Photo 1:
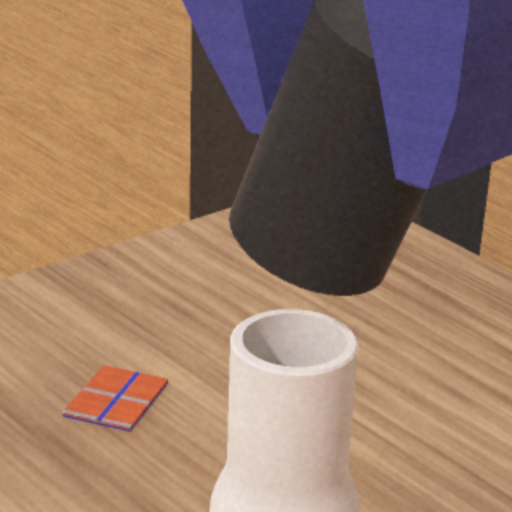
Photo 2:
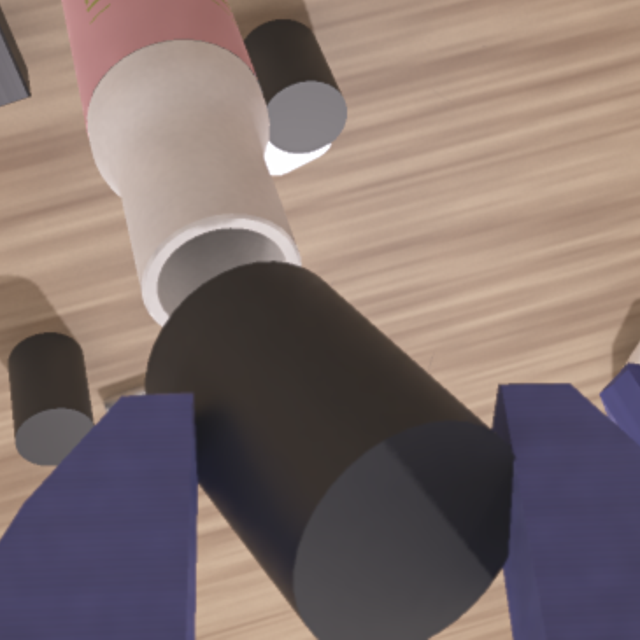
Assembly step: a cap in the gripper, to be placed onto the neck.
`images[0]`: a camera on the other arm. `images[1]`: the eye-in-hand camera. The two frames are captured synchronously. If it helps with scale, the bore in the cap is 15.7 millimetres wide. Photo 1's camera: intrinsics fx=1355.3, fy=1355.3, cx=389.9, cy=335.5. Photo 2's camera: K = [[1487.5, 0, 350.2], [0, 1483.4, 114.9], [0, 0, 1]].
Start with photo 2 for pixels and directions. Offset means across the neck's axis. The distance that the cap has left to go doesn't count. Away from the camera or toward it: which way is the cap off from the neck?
toward

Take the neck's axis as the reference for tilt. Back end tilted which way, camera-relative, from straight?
Toward the camera.

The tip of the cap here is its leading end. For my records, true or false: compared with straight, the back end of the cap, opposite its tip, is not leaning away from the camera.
True

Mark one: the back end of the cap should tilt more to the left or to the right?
left

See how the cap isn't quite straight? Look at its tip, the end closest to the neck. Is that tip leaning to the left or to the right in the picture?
Left

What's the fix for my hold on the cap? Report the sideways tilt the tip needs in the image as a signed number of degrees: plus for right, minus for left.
16°
